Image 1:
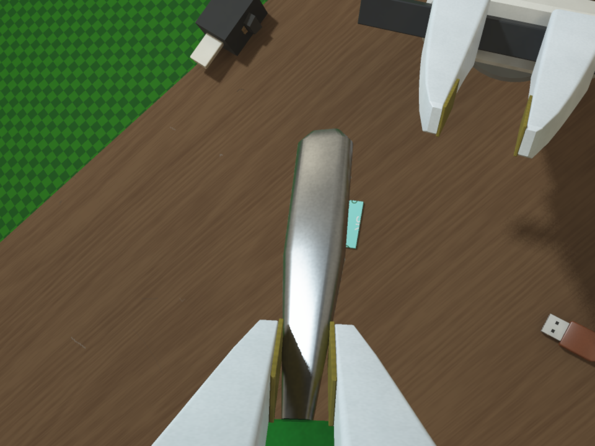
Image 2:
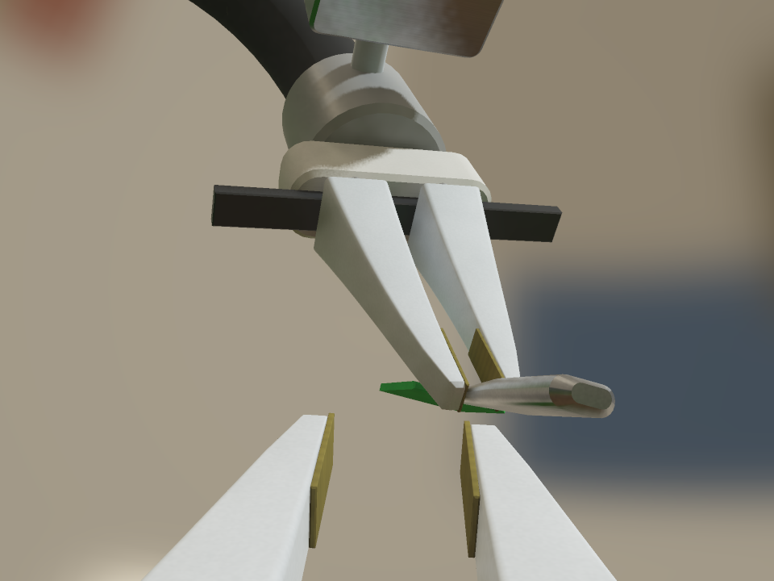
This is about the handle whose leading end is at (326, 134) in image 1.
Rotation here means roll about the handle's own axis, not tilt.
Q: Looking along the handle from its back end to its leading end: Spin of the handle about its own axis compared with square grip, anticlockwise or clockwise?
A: Anticlockwise
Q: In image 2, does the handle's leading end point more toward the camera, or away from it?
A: Toward
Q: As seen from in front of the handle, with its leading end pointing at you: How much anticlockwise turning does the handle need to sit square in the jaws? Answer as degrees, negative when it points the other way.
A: 15
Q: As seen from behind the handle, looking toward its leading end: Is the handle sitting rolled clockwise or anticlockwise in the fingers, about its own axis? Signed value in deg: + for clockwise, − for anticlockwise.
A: -15
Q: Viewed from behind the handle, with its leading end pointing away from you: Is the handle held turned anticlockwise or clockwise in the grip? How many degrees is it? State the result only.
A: 15° anticlockwise
